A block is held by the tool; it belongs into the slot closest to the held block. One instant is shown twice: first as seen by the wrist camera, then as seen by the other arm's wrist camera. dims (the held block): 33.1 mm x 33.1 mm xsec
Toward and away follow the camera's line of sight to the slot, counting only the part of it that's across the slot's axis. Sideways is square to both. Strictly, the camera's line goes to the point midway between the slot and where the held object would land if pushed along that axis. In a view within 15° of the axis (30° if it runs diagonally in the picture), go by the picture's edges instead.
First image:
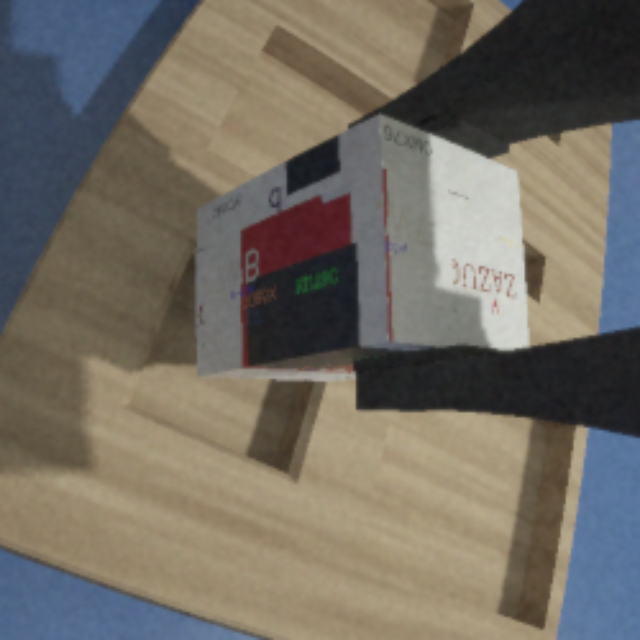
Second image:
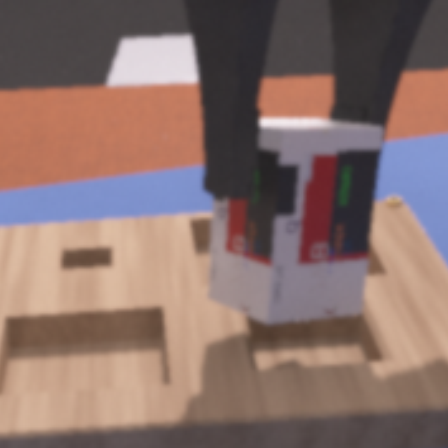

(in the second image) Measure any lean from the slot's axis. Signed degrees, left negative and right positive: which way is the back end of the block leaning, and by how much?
+3.2°

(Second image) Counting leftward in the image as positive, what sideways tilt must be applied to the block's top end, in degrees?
3.2°

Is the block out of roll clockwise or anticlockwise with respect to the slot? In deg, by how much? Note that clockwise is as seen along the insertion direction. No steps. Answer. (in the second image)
Anticlockwise, 25.7°

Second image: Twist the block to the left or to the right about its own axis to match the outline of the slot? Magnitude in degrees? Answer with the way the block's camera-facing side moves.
Left, 25.7°

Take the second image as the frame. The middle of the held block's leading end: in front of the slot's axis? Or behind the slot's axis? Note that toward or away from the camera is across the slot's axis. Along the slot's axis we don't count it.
In front

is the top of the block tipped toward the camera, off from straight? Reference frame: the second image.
no

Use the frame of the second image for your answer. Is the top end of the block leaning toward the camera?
No

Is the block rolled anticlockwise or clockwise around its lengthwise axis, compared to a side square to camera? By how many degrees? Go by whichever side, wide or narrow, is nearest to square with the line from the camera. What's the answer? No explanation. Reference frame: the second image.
Anticlockwise, 35.0°
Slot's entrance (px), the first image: [241, 359]
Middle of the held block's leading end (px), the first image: [266, 298]
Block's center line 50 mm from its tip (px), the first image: [456, 244]
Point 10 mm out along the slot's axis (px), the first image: [261, 345]
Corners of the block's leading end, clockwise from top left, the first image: [196, 209], [327, 234], [331, 381], [197, 377]
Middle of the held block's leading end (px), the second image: [283, 306]
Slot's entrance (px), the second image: [312, 333]
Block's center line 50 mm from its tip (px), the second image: [298, 127]
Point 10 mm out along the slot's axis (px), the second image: [313, 303]
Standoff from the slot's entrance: 10.9 mm
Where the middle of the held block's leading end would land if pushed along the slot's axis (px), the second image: [282, 338]
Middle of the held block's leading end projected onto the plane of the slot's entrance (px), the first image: [245, 316]
